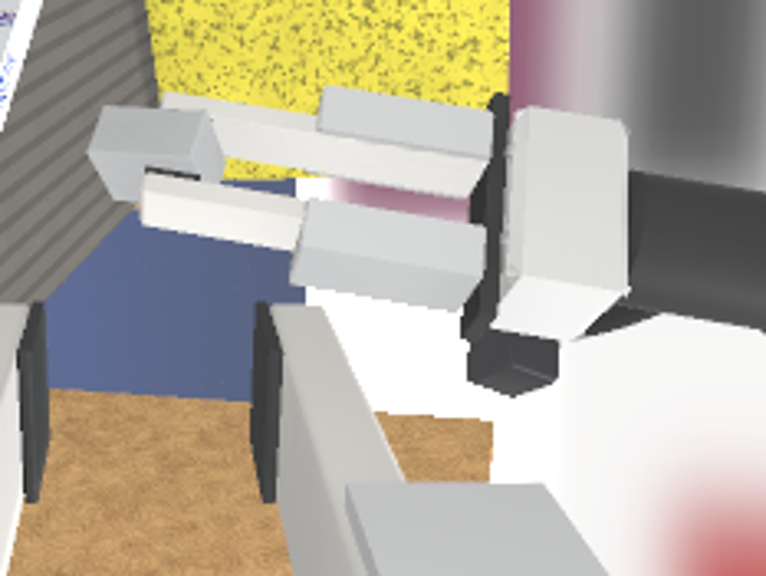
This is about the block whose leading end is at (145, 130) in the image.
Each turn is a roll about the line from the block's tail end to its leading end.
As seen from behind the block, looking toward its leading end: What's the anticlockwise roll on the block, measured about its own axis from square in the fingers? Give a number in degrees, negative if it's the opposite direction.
5
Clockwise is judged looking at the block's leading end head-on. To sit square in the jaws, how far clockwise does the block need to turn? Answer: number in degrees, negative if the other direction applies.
-5
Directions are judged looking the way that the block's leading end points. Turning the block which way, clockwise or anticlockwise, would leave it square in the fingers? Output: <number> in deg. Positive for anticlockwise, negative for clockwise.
-5
